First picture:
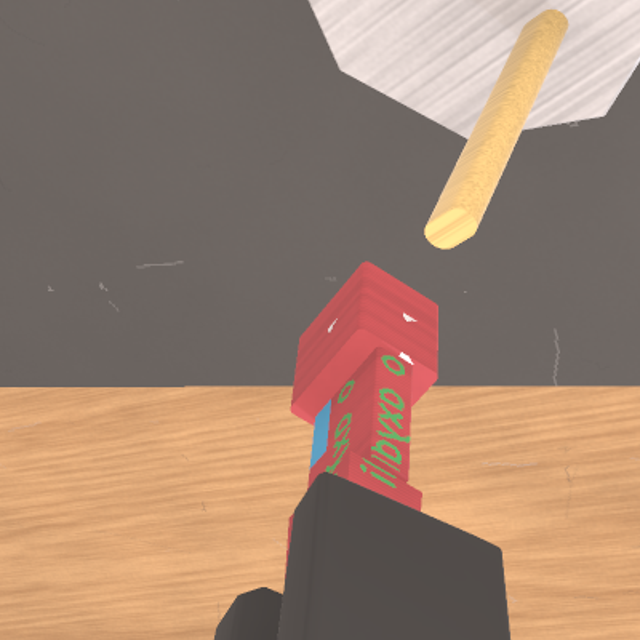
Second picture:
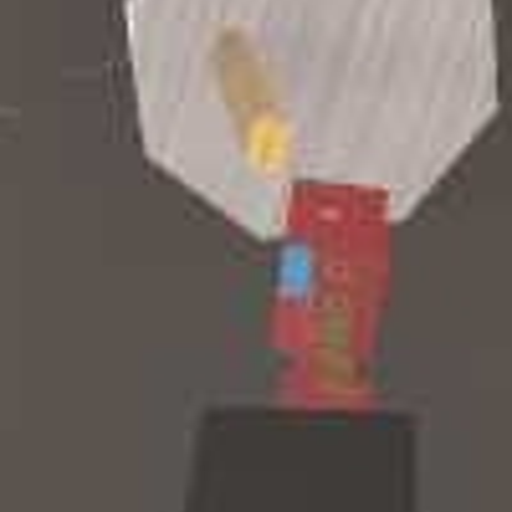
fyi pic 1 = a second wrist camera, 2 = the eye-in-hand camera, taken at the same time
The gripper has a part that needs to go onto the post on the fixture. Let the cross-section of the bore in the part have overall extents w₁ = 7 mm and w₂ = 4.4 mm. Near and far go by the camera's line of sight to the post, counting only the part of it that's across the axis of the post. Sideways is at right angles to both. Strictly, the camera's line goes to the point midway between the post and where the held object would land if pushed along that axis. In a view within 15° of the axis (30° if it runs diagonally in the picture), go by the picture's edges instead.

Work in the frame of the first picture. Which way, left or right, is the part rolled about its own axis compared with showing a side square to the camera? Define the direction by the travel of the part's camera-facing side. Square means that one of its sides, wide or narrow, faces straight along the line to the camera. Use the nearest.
Right

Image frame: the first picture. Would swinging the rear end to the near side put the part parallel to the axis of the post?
No

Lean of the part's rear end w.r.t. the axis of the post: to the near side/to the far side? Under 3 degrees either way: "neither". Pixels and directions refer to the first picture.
Near side

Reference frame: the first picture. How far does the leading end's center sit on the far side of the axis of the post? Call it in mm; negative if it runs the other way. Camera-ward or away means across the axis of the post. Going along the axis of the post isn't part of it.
-3.2

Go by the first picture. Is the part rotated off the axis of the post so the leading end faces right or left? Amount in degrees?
Left, 12 degrees

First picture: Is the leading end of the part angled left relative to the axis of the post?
Yes

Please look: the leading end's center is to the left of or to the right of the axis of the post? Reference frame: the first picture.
Left

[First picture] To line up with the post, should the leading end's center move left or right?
Right

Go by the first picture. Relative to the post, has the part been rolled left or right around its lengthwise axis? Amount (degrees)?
Left, 10 degrees

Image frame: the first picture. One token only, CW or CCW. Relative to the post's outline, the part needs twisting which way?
CW

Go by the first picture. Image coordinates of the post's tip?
[450, 229]

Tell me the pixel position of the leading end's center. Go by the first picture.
[368, 322]

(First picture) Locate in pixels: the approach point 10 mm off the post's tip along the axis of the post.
[422, 287]

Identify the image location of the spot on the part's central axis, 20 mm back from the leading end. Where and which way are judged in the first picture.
[359, 450]

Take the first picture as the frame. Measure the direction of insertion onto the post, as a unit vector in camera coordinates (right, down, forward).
[0.32, -0.66, 0.68]

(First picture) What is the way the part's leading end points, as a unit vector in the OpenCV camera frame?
[0.05, -0.59, 0.81]

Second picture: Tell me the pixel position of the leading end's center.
[332, 233]

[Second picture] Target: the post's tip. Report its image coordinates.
[266, 144]

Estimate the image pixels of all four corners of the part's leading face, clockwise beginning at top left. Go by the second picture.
[293, 175], [389, 187], [370, 288], [278, 276]

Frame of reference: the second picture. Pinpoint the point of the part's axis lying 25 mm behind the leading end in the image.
[322, 402]

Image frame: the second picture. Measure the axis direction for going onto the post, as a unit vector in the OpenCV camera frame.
[-0.13, -0.36, 0.92]

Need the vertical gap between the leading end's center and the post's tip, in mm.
21.1 mm

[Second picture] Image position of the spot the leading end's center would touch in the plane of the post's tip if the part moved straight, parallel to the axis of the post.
[302, 168]

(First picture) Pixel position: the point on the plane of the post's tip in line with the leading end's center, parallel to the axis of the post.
[431, 194]

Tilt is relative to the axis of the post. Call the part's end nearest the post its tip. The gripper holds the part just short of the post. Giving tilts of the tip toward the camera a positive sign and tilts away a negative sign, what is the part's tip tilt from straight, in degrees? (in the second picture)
+10°

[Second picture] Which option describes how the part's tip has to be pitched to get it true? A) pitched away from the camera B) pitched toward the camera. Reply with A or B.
A
